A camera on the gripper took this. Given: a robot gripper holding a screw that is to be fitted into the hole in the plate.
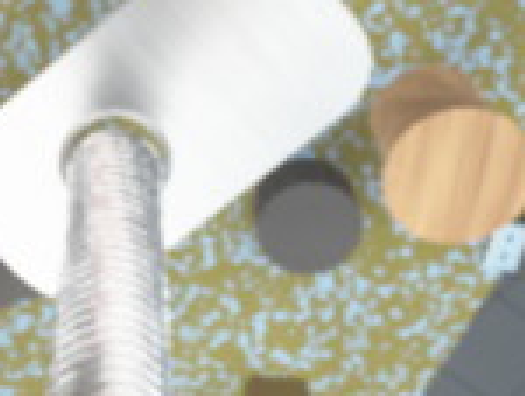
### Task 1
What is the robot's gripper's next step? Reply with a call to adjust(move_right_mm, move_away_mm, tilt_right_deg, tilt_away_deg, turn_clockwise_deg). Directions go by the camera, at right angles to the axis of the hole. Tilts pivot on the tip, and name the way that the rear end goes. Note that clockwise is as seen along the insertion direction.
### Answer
adjust(0.0, 0.1, 0, 0, 0)
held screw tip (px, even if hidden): (115, 169)
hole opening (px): (115, 162)
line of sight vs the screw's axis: 27°
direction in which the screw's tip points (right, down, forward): [0.03, -0.40, 0.91]
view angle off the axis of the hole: 27°
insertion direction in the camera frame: [0.03, -0.40, 0.91]
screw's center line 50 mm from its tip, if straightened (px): (111, 300)
